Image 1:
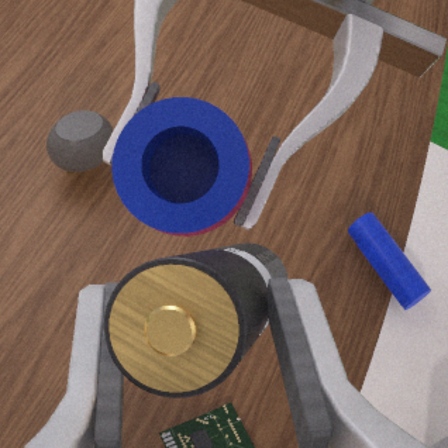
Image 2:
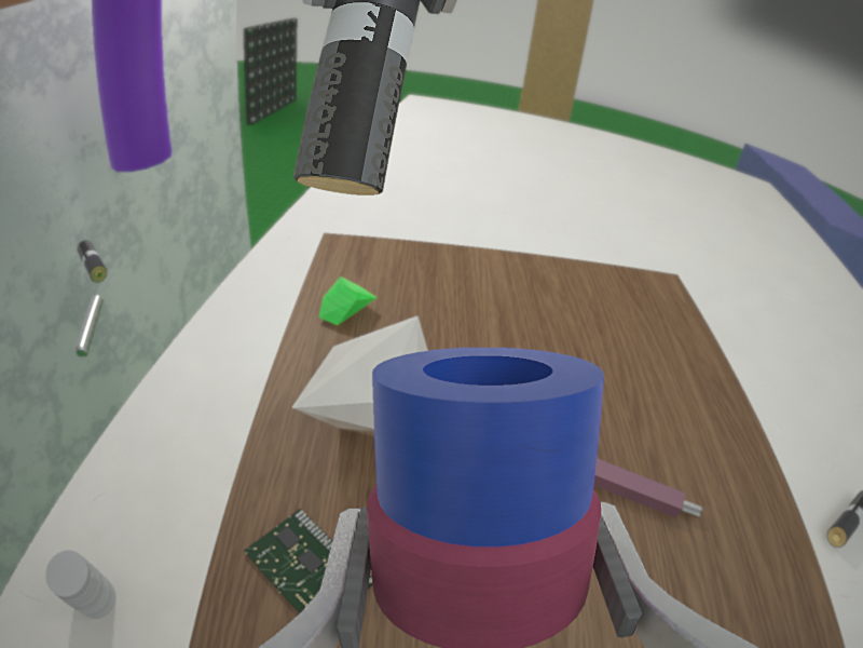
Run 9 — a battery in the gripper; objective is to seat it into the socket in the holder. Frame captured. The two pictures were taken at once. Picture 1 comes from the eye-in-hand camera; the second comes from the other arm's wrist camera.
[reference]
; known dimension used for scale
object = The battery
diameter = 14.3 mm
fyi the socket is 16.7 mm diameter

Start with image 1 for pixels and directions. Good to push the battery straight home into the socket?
Not yet. Tilt the battery's back end 10° right, pivoting on its leading end. Shift the battery 13.0 mm left and 22.7 mm up in the image. Then push it straight in.
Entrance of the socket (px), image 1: (180, 164)
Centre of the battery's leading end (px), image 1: (246, 283)
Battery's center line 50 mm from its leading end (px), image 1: (172, 329)
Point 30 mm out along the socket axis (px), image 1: (168, 153)
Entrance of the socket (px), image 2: (487, 368)
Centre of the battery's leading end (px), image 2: (337, 186)
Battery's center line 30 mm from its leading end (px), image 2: (372, 20)
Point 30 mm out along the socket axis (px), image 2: (486, 132)
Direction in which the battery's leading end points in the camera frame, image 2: [-0.16, 0.98, 0.10]
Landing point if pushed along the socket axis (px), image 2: (341, 348)
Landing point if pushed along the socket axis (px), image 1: (242, 269)

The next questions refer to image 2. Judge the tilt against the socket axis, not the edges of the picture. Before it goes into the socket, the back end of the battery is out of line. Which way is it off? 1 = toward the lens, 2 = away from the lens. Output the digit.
2

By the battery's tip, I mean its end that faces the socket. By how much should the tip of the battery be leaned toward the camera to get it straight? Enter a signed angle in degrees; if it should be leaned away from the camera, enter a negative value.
-2°

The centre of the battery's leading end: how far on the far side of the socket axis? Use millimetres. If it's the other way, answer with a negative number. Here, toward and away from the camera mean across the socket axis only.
15.9

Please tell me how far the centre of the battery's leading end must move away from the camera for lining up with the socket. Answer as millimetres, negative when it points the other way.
-15.9
